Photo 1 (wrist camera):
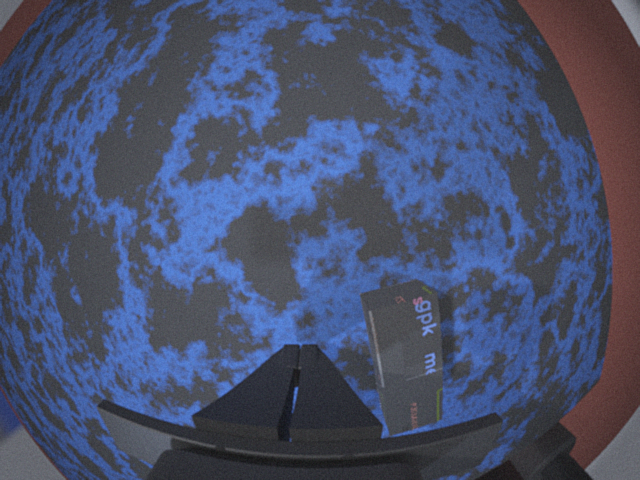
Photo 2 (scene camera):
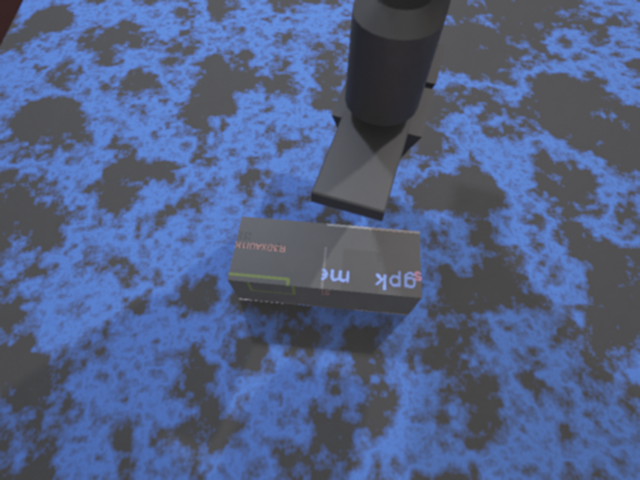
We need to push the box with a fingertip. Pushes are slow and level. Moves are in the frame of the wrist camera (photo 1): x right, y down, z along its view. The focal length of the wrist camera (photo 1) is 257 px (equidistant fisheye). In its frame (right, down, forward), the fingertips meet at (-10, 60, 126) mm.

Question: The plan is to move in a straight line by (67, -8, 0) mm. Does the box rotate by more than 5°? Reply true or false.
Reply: true

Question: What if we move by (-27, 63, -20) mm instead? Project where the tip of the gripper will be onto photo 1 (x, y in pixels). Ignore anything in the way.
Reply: (255, 456)

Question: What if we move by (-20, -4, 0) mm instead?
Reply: (264, 345)

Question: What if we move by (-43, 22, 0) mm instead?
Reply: (227, 381)

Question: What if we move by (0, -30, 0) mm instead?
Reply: (300, 299)

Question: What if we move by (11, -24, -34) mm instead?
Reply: (323, 336)
